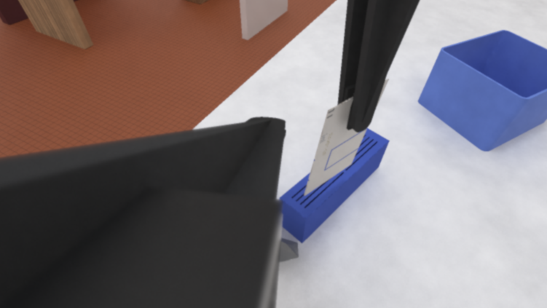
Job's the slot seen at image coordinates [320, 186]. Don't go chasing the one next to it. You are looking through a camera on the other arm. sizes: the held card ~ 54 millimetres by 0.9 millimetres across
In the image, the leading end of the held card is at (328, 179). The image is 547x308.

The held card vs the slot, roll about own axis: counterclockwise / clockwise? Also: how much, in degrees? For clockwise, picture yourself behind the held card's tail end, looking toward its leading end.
Clockwise, 6°
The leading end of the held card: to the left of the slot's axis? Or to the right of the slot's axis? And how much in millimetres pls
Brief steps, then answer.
Leading end at (328, 179), slot at (320, 186)
Gap along the axis ≈ 18.7 mm
Pushed straight in, it lands at (325, 192)
Its miss has a component of 6.0 px right
Scale that way ≈ 1.17 px/mm
Offset = 6.0 / 1.17 = 5.1 mm
Final answer: Right, 5.1 mm
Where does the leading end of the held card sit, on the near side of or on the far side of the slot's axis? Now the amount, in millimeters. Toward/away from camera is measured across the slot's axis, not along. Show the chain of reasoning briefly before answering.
Leading end at (328, 179), slot at (320, 186)
Gap along the axis ≈ 18.7 mm
Pushed straight in, it lands at (325, 192)
Its miss has a component of 5.6 px to the near side
Scale that way ≈ 0.91 px/mm
Offset = 5.6 / 0.91 = 6.2 mm
Final answer: Near side, 6.2 mm
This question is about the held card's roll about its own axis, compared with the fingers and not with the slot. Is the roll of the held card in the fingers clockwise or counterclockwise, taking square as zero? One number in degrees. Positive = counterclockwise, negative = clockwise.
11
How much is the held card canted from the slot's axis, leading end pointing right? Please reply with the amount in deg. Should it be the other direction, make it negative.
-4
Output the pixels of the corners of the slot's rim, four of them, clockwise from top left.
(300, 203), (338, 169), (339, 170), (301, 204)
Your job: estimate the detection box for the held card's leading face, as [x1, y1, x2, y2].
[305, 164, 350, 195]
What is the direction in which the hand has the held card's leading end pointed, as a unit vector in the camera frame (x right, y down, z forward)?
[-0.12, 0.60, 0.79]
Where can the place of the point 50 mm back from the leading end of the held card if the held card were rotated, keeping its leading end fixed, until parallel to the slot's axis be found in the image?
(339, 132)
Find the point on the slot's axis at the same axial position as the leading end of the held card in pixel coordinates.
(323, 172)
